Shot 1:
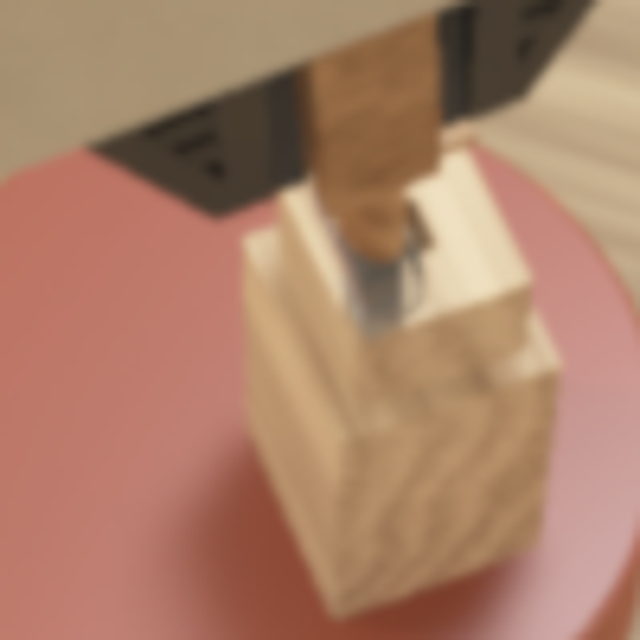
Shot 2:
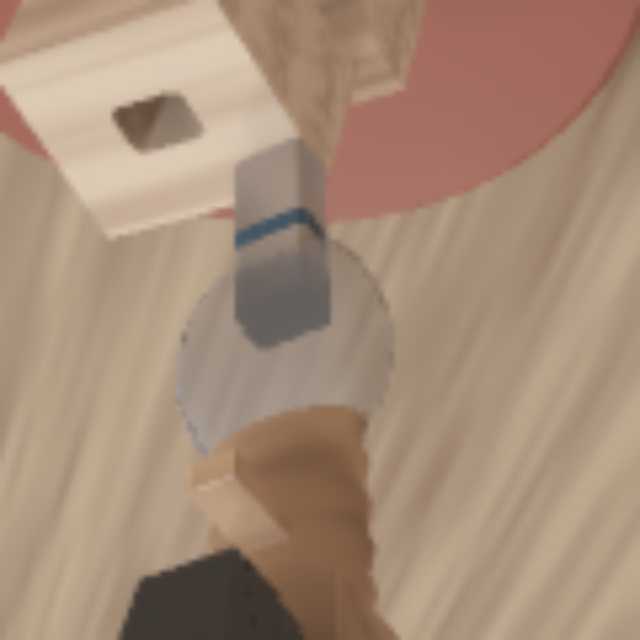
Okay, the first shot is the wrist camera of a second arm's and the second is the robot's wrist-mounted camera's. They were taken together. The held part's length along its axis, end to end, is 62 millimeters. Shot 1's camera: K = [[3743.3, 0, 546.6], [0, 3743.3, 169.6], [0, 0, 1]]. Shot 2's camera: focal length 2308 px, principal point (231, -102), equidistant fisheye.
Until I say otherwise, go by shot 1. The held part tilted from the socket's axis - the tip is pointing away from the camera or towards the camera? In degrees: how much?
away, 13 degrees
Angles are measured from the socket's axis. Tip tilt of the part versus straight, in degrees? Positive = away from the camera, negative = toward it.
+13°
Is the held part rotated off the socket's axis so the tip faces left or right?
right
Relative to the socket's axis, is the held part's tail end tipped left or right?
left
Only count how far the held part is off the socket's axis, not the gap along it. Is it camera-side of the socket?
Yes.
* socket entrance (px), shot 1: (404, 229)
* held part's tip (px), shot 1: (374, 306)
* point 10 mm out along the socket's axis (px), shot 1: (408, 150)
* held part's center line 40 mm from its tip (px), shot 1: (355, 87)
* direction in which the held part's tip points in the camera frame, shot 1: [-0.01, 0.36, 0.93]
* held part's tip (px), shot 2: (278, 167)
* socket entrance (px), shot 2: (157, 123)
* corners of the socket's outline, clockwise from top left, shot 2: (106, 110), (178, 89), (209, 135), (137, 156)
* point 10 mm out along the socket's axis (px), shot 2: (111, 243)
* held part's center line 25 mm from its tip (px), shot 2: (289, 521)
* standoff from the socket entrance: 1 mm
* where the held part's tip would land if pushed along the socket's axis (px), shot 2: (281, 159)
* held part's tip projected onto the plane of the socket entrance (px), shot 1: (374, 311)
